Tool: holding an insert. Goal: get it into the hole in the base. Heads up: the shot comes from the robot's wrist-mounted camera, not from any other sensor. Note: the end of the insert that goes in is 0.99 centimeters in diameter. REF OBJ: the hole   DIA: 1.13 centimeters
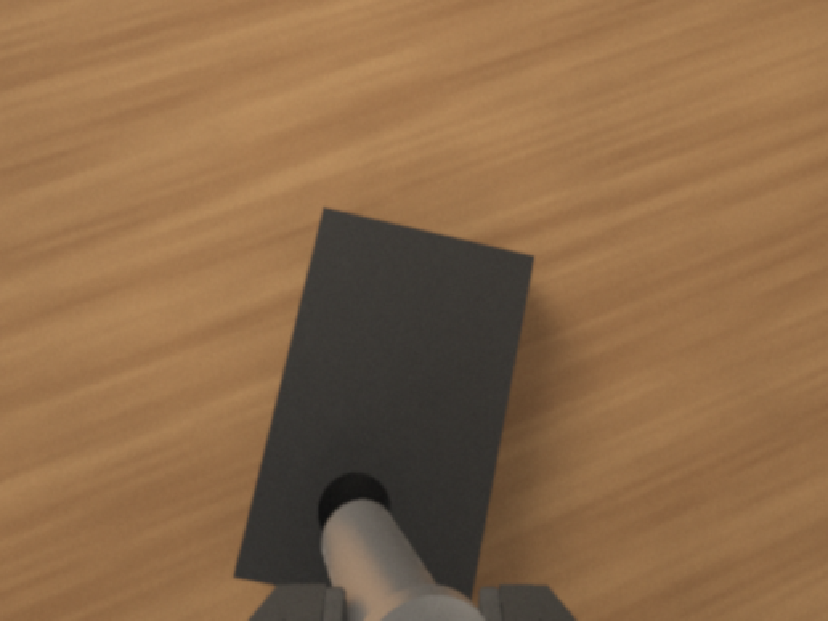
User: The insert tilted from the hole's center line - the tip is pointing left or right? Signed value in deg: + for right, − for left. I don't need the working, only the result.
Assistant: -10

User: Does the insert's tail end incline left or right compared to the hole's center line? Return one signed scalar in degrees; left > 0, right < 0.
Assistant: -10

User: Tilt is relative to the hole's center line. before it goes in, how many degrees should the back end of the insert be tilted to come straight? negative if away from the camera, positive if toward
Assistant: +3°

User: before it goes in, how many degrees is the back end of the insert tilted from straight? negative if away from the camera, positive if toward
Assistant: -3°

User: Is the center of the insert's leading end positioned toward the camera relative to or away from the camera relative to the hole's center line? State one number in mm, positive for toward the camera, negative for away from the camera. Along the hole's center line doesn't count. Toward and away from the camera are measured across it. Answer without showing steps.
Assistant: 0.6

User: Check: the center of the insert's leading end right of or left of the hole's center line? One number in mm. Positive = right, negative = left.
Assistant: 0.6

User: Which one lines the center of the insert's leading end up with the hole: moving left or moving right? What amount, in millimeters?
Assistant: Left, 0.6 mm

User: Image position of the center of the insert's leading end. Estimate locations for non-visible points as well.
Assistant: (359, 539)

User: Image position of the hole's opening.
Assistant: (354, 510)

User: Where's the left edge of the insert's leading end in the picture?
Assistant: (321, 545)

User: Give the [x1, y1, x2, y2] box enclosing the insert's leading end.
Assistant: [321, 499, 395, 578]

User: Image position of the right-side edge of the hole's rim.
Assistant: (390, 507)

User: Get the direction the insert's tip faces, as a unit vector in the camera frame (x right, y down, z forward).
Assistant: [-0.28, 0.09, 0.96]

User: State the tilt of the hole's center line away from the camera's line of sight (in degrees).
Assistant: 17°

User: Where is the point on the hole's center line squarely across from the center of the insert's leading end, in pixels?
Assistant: (355, 544)

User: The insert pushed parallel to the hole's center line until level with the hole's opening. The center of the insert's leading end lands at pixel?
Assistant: (357, 506)

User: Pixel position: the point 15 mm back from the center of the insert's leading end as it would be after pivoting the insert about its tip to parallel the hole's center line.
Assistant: (361, 590)
